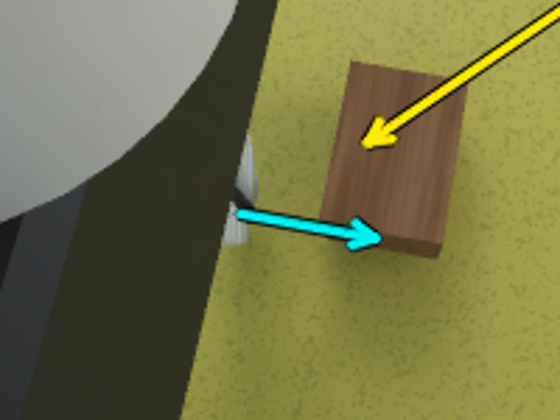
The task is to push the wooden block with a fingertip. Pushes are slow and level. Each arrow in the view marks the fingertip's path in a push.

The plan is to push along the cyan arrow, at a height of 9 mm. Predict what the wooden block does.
It slides, and turns counterclockwise by about 30° (seen from above).
